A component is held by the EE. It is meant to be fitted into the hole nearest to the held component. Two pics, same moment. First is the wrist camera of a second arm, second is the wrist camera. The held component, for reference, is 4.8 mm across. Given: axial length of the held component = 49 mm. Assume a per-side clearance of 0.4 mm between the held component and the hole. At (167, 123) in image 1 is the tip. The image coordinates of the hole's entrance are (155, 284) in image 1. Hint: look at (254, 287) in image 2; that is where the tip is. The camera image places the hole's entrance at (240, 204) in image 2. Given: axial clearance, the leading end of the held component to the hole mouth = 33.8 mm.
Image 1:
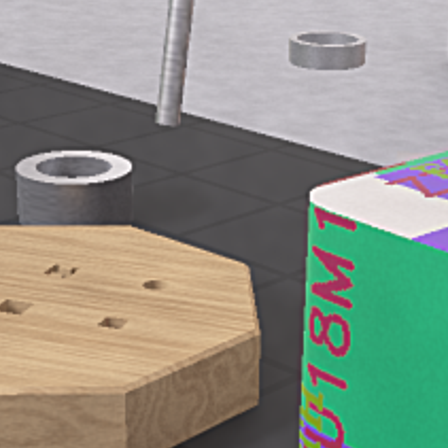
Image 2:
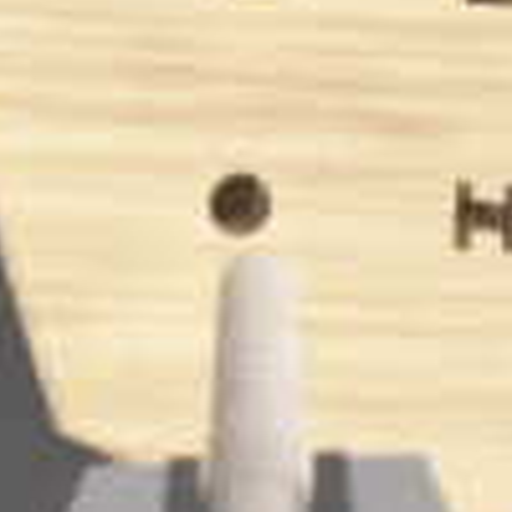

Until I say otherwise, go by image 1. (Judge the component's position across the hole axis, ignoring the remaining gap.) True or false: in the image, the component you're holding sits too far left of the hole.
False
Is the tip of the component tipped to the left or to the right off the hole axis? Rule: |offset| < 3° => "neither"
Left
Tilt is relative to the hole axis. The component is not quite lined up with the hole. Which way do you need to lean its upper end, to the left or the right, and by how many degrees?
To the left, 7°
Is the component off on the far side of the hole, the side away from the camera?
Yes
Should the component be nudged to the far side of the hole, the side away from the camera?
No
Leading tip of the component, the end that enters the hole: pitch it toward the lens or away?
Away
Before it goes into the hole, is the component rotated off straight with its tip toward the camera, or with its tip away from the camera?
It's rotated with its tip toward the camera.
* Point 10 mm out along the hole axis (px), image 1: (155, 239)
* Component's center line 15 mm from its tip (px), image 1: (176, 46)
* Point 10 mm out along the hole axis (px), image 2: (251, 216)
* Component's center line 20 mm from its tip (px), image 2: (255, 383)
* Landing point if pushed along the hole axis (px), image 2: (215, 232)
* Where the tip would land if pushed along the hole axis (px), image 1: (168, 282)
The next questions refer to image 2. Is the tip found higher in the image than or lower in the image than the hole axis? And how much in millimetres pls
2 mm lower
